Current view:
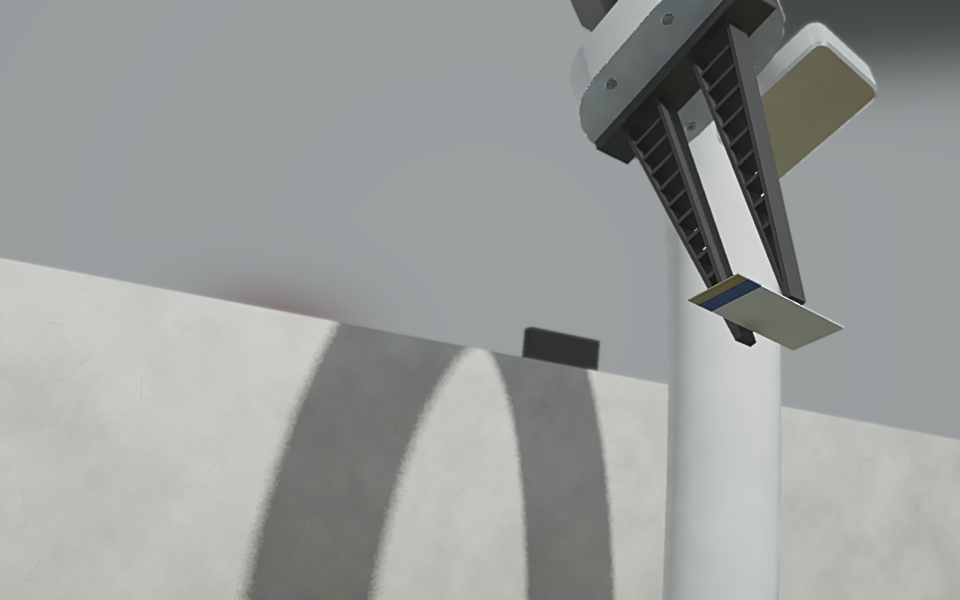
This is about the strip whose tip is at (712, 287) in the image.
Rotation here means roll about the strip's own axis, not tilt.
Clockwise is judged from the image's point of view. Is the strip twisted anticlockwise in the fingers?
no

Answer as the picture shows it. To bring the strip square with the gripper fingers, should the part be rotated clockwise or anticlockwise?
anticlockwise
